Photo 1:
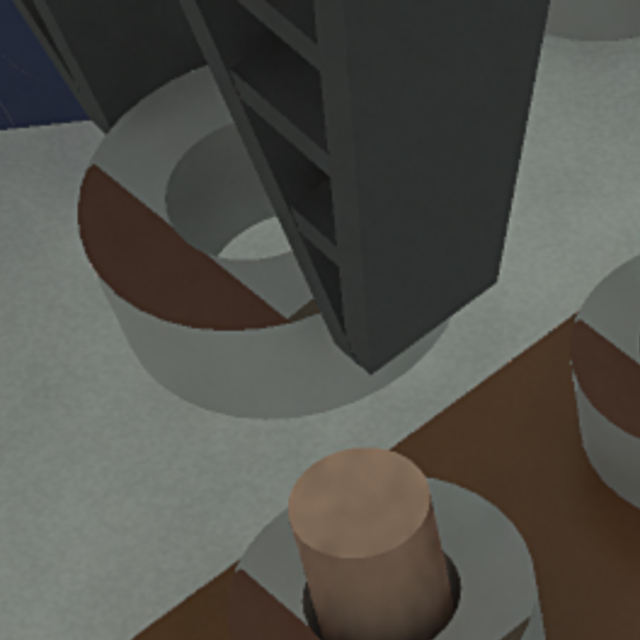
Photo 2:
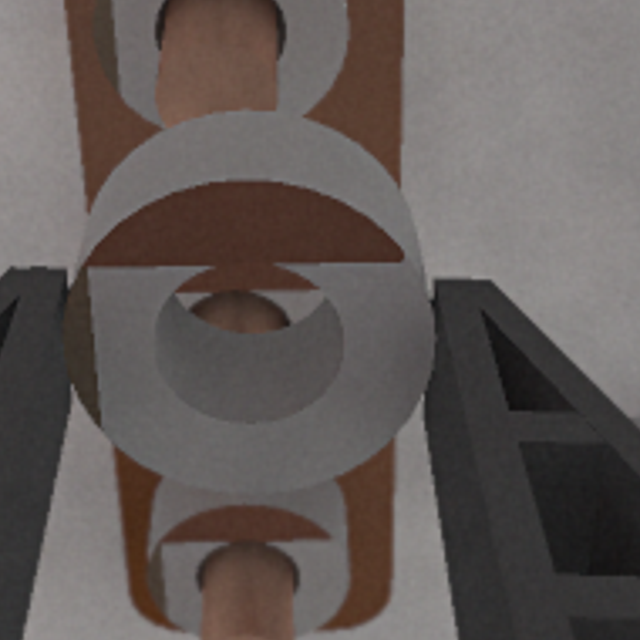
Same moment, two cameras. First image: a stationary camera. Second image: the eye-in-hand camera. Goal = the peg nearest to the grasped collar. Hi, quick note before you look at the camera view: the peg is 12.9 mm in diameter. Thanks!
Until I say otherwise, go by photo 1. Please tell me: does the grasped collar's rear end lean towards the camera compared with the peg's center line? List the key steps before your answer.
If it were straight, the grasped collar would be seen about 43° from end-on
It's seen about 41° from end-on
Its rear end leans 43 - 41 = 2° towards the camera, so its leading end points away from the camera
=> Yes
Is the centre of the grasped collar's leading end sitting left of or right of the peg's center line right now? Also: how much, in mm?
Left, 0.8 mm
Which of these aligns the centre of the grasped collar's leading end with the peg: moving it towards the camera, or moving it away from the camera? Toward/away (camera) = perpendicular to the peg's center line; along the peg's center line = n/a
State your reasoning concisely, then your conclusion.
Photo 1: leading end at (295, 281), peg at (359, 502)
Photo 2: leading end at (250, 260), peg at (216, 97)
Let g be the gap along the axis, d the offset away from photo 1's camera, and s the offset to the right in photo 1
s ≈ -0.8 mm
In photo 1 it looks 19.5 mm out along the axis: 0.63 g + 0.78 d = 19.5
In photo 2 it looks 3.9 mm across the axis (right is positive): 0.91 d - 0.4 s = 3.9
Solving: g = 26.1 mm, d = 3.9 mm
=> Towards
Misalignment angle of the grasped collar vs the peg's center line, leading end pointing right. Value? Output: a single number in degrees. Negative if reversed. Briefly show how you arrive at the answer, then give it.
Leading end at (295, 281)
10 mm back along its center line: (265, 205)
If it were straight, that would be at (274, 198)
The difference has a component of 10.2 px left
At about 12.48 px/mm, that's 10.2 / 12.48 = 0.8 mm
Its rear end leans asin(0.8 / 10) = 5° that way, so its leading end points right
=> 5
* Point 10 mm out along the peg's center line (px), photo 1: (342, 433)
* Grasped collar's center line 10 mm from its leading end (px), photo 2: (248, 327)
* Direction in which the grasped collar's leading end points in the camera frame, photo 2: [0.02, -0.36, 0.93]
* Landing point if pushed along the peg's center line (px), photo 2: (253, 106)
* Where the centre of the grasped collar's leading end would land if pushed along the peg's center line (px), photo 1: (343, 471)
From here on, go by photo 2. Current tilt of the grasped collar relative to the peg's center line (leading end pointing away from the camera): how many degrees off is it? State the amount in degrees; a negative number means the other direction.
5
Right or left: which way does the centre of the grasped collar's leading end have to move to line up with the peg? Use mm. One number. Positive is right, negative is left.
-3.9
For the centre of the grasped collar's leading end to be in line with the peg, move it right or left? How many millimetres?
Left, 3.9 mm
